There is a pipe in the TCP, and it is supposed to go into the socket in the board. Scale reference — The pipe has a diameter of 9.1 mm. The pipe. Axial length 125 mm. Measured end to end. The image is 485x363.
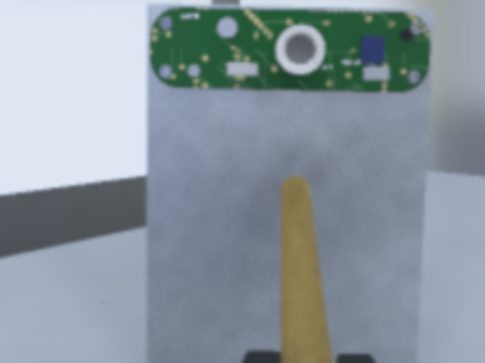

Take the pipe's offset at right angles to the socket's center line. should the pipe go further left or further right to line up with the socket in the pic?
further right

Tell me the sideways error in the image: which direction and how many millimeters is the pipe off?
Left, 1.7 mm

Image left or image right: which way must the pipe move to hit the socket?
Image right

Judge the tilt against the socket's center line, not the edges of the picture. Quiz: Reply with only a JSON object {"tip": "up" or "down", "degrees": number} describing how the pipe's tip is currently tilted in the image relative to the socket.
{"tip": "up", "degrees": 8}

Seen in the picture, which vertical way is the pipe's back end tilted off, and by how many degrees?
Down, 8°

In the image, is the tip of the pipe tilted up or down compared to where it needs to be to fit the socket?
up

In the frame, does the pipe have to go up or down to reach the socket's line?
It has to go up in the frame.

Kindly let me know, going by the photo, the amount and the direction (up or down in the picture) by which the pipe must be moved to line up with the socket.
Up, 44.0 mm

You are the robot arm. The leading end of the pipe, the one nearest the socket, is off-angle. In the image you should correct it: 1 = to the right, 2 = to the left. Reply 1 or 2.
2

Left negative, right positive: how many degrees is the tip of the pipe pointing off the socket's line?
2°

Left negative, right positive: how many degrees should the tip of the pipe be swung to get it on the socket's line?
-2°
